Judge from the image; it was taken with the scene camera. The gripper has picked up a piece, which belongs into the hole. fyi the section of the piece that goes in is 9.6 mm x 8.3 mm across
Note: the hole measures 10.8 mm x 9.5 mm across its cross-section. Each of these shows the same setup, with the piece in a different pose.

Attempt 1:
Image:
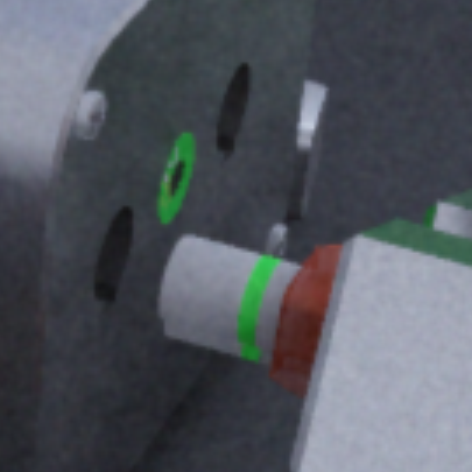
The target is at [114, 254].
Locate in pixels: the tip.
[174, 277]

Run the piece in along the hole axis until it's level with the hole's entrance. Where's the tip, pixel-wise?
[107, 258]

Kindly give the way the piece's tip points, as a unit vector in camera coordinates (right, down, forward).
[-0.95, -0.26, 0.17]

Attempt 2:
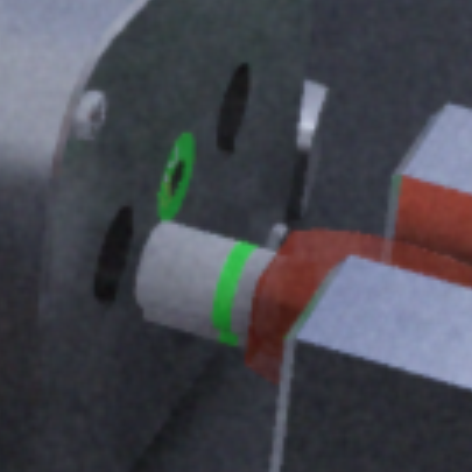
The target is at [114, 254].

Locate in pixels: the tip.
[151, 263]

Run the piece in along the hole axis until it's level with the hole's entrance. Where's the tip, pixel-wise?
[114, 252]

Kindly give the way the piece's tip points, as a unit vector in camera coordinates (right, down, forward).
[-0.95, -0.26, 0.19]

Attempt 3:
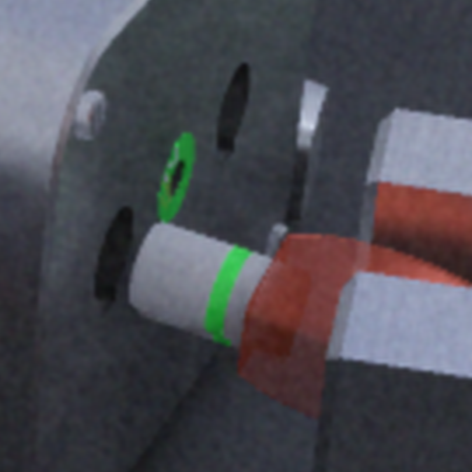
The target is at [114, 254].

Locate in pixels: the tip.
[145, 263]

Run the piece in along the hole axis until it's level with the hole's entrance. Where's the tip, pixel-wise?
[114, 254]

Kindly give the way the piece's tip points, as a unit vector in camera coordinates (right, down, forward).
[-0.94, -0.31, 0.16]

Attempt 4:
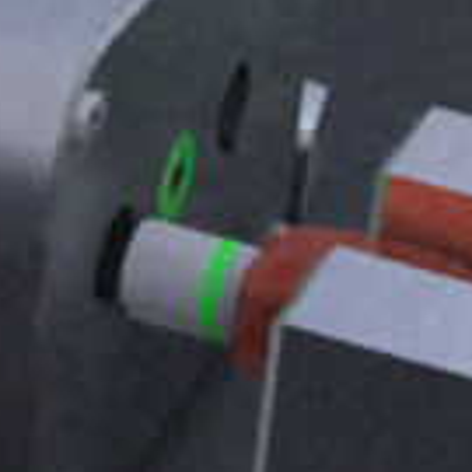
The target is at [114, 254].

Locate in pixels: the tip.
[136, 261]

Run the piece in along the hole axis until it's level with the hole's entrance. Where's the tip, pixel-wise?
[114, 254]

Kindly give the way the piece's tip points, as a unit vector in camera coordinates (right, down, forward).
[-0.95, -0.26, 0.19]

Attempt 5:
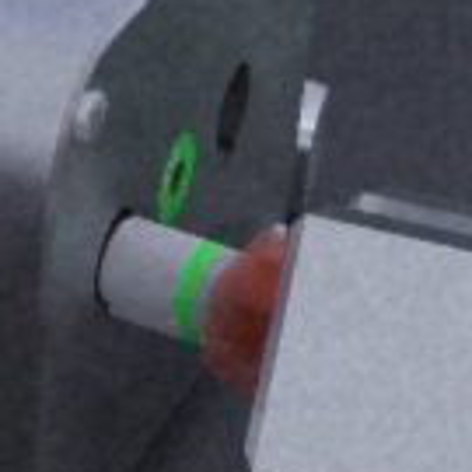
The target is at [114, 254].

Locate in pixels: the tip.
[119, 258]

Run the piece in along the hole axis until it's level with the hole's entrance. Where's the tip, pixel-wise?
[114, 256]

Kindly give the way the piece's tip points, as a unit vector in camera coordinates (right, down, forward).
[-0.92, -0.30, 0.27]

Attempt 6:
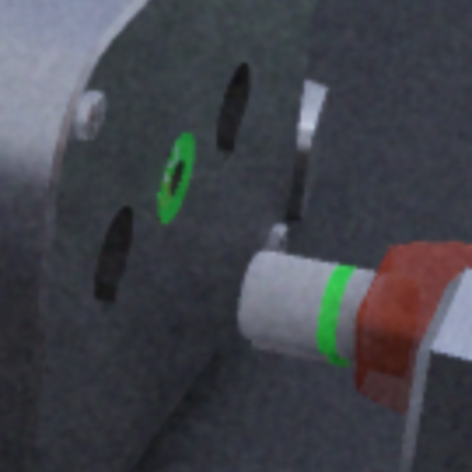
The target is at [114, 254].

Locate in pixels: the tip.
[253, 294]

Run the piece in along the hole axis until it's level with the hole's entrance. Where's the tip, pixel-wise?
[114, 254]

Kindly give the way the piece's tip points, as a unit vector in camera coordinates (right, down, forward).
[-0.96, -0.18, 0.23]

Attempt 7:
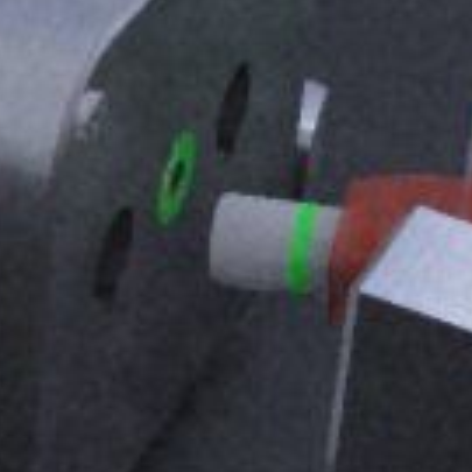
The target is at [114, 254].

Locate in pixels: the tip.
[218, 236]

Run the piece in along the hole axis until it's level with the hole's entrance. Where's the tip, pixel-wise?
[145, 215]

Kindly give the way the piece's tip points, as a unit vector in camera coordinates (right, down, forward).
[-0.99, -0.13, 0.10]

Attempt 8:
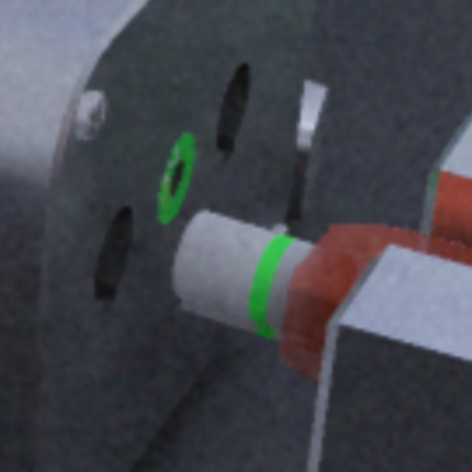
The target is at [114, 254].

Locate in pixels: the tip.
[190, 253]

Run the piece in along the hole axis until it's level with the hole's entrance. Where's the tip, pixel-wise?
[115, 232]

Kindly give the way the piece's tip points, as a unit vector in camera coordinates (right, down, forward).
[-0.93, -0.29, 0.24]
